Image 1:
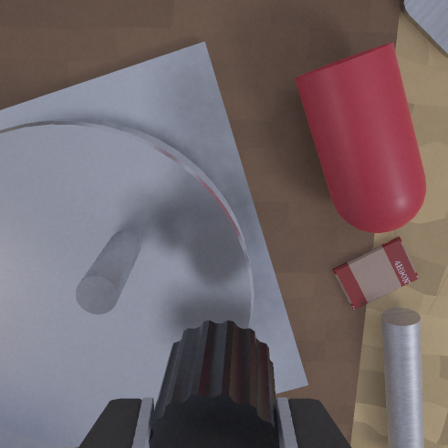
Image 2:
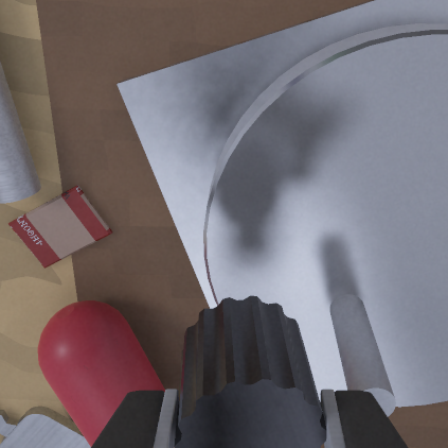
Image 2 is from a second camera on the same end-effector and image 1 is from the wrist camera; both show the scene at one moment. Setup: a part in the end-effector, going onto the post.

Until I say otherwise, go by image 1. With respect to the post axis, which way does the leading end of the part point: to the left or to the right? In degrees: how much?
Right, 3°
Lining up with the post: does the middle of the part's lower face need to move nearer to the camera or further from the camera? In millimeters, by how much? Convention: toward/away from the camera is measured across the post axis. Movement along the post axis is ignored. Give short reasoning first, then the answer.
Image 1: leading end at (220, 364), post at (96, 295)
Image 2: leading end at (242, 348), post at (373, 405)
Let g be the gap along the axis, d the offset away from image 1's camera, and s the offset to the right in image 1
s ≈ 29.0 mm
In image 1 it looks 0.9 mm out along the axis: 0.49 g + 0.83 d - 0.26 s = 0.9
In image 2 it looks -14.0 mm out along the axis: 0.74 g - 0.59 d - 0.34 s = -14.0
Solving: g = 1.7 mm, d = 9.2 mm
Answer: Nearer, 9.2 mm
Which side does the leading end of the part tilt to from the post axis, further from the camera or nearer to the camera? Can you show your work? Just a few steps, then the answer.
Leading end at (220, 364)
20 mm back along its center line: (213, 438)
If it were straight, that would be at (222, 432)
The difference has a component of 7.8 px further from the camera
At about 4.82 px/mm, that's 7.8 / 4.82 = 1.6 mm
Its back end leans asin(1.6 / 20) = 5° that way, so its leading end points nearer to the camera
Answer: Nearer
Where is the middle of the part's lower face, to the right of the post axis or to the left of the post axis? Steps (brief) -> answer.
Leading end at (220, 364), post at (96, 295)
Gap along the axis ≈ 1.7 mm
Pushed straight on, it lands at (220, 360)
Its miss has a component of 135.0 px to the right
Scale that way ≈ 4.65 px/mm
Offset = 135.0 / 4.65 = 29.0 mm
Answer: Right
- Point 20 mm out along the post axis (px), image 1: (66, 348)
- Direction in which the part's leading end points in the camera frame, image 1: [0.07, -0.33, 0.94]
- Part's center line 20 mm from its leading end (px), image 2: (251, 433)
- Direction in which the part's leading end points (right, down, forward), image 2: [-0.07, -0.32, 0.94]
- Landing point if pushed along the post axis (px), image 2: (243, 342)
